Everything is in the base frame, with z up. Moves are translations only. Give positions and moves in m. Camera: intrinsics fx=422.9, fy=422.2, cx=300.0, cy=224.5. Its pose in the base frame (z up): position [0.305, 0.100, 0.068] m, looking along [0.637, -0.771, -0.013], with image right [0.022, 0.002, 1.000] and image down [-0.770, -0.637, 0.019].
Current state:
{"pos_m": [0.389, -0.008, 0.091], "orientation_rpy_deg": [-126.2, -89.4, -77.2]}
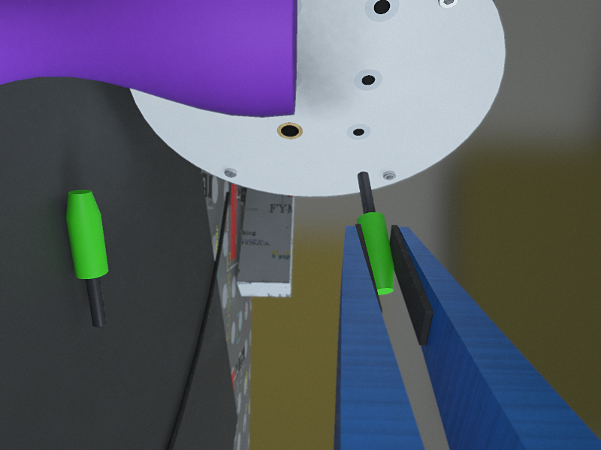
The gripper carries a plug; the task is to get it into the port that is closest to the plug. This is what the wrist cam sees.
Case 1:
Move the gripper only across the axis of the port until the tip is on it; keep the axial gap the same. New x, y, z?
[0.390, -0.014, 0.091]
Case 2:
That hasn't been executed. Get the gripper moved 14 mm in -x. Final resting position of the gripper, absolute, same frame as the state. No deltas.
[0.375, -0.008, 0.091]
